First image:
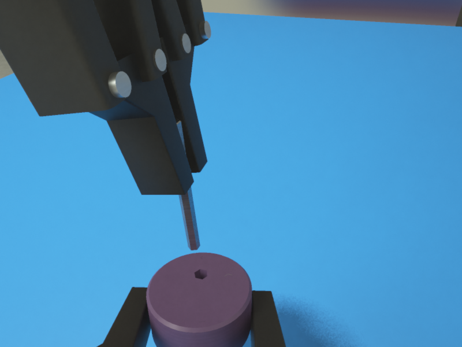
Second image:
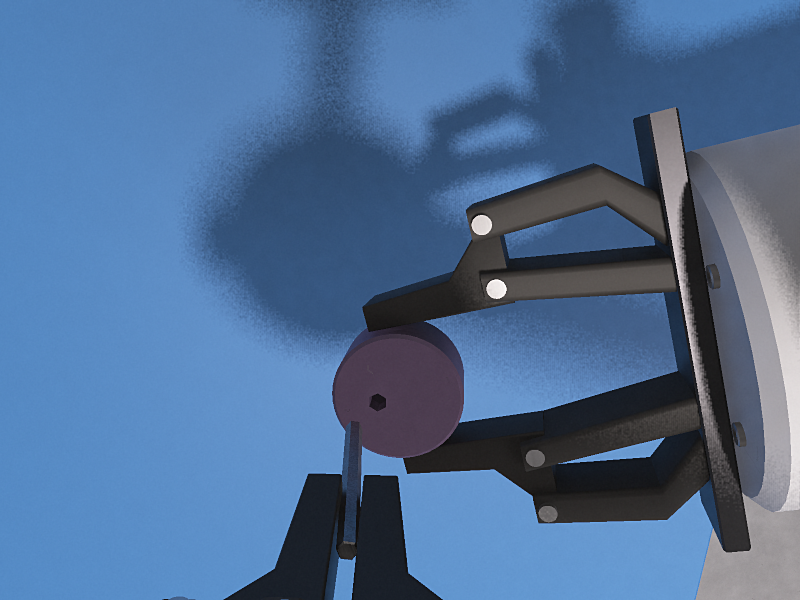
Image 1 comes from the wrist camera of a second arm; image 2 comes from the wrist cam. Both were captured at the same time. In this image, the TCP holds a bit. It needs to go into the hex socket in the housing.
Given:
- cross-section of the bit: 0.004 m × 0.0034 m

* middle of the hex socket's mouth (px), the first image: (201, 274)
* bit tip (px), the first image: (194, 246)
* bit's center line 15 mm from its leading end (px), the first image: (188, 212)
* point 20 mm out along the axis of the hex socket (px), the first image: (198, 223)
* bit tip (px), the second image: (354, 427)
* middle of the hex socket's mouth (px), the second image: (377, 402)
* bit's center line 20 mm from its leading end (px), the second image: (351, 470)
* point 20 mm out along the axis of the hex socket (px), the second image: (365, 439)
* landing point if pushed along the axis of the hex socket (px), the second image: (358, 415)
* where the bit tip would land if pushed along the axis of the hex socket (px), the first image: (195, 262)
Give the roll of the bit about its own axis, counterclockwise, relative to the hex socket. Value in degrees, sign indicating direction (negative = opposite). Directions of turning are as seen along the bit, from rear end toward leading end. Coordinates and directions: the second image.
+21
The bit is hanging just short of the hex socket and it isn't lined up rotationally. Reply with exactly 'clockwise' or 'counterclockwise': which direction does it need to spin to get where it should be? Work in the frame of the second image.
clockwise
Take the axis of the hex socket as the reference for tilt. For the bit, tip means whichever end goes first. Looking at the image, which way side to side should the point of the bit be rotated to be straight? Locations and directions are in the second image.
Right
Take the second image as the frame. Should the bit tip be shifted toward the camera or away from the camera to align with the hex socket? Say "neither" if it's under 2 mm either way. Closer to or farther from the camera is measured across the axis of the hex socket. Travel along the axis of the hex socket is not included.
toward
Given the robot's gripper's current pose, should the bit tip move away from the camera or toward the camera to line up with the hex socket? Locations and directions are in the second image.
toward
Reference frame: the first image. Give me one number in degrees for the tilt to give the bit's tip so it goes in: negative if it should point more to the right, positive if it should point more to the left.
+4°
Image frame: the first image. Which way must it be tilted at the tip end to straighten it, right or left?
left
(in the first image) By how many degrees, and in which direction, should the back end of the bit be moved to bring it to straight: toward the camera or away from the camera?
7°, away from the camera
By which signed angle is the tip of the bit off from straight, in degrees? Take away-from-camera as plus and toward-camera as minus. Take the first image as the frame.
+7°
